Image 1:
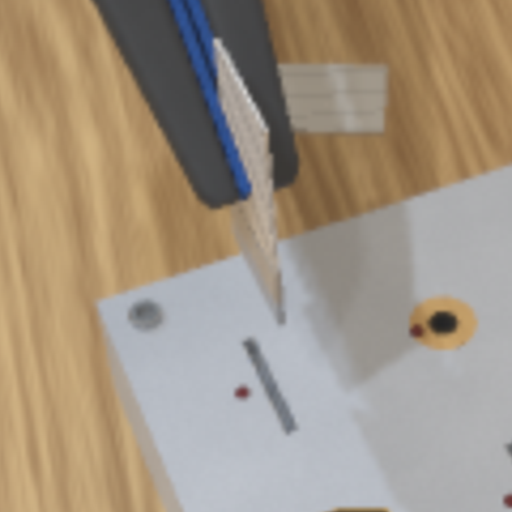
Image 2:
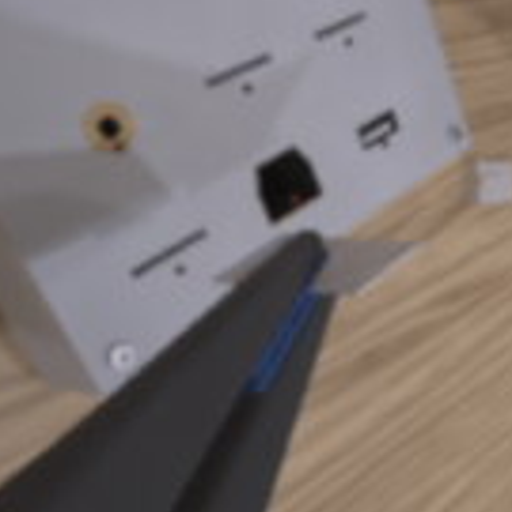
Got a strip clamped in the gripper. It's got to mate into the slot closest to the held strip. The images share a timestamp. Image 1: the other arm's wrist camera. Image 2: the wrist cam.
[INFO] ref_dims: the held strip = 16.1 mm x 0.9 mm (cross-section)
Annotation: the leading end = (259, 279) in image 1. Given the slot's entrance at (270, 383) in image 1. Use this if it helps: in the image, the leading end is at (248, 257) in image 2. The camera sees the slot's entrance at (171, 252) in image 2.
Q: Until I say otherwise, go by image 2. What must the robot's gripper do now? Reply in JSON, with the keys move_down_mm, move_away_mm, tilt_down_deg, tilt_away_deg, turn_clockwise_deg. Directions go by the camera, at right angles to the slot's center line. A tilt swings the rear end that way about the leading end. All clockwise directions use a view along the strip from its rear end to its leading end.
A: {"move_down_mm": 0.1, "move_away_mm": -0.2, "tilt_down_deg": 0, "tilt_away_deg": 0, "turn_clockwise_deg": 0}
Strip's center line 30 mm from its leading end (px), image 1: (242, 111)
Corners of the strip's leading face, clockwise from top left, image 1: (233, 236), (240, 234), (285, 324), (278, 326)
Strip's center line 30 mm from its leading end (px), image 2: (370, 266)
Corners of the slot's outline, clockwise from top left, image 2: (130, 270), (204, 227), (208, 235), (135, 278)
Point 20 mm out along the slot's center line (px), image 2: (238, 257)
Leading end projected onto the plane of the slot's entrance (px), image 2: (172, 251)
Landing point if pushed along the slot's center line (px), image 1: (270, 385)
